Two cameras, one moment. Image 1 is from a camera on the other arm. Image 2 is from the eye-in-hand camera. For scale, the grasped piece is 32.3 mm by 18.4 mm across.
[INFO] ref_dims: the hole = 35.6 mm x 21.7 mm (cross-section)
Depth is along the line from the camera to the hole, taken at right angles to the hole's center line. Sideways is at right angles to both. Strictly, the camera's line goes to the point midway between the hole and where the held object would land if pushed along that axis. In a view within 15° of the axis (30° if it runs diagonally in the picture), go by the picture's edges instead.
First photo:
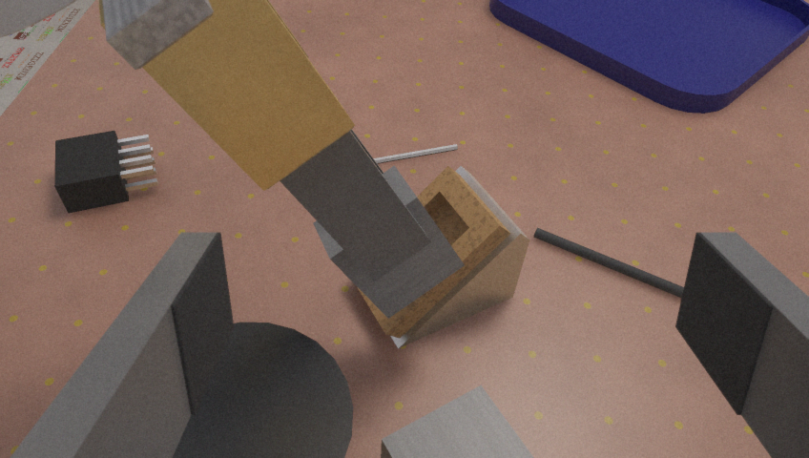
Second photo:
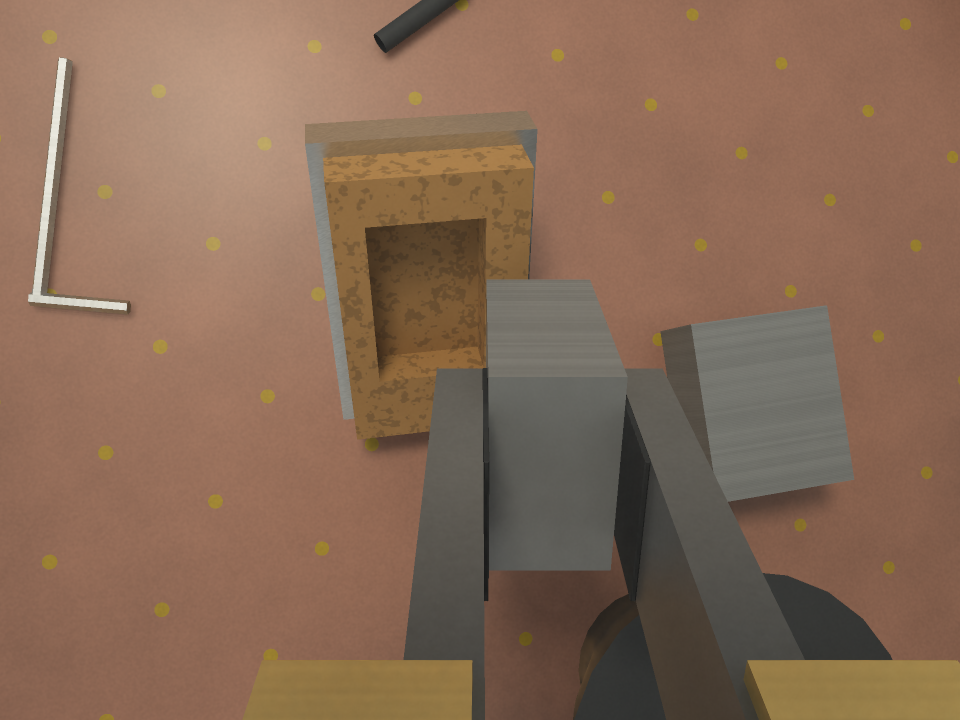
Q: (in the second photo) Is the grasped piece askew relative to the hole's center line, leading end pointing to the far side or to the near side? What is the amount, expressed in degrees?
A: 16 deg to the far side

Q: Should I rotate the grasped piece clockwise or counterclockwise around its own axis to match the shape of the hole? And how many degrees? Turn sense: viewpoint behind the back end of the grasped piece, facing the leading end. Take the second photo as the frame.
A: 1 deg counterclockwise

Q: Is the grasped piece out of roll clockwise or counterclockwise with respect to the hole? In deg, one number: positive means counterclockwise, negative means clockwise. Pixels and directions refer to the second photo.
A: -1

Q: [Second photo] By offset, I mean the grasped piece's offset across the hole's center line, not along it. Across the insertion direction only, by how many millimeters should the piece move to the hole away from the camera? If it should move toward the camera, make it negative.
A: -9.6 mm

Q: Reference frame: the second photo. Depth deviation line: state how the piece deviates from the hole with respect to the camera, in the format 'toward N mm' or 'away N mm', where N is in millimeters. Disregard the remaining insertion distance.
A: away 9.6 mm

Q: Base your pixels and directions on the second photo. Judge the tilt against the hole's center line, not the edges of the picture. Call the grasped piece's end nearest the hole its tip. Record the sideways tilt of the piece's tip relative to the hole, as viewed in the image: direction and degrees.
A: Right, 6°

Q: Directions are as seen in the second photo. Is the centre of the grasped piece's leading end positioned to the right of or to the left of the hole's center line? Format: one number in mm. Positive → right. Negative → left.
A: 16.2
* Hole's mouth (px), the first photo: (421, 240)
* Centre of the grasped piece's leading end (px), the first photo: (416, 274)
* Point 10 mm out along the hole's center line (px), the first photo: (407, 233)
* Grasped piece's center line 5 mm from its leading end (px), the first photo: (410, 267)
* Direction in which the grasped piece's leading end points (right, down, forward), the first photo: [0.43, 0.56, 0.70]
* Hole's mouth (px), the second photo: (429, 305)
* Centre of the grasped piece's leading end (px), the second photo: (535, 361)
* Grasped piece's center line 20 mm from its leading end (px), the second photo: (543, 413)
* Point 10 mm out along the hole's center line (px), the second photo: (436, 336)
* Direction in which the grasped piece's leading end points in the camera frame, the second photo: [0.00, -0.42, 0.91]
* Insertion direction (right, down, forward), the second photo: [-0.17, -0.62, 0.77]
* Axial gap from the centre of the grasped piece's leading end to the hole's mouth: 13.5 mm
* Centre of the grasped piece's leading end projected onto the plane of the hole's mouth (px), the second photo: (520, 319)
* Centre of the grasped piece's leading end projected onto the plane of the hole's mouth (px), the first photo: (435, 283)

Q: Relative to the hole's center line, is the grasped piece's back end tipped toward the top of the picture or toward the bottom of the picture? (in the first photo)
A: Up

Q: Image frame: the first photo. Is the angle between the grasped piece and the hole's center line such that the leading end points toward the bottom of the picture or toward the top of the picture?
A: Down

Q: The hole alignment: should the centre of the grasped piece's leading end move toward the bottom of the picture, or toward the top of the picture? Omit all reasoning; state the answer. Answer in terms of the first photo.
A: Up
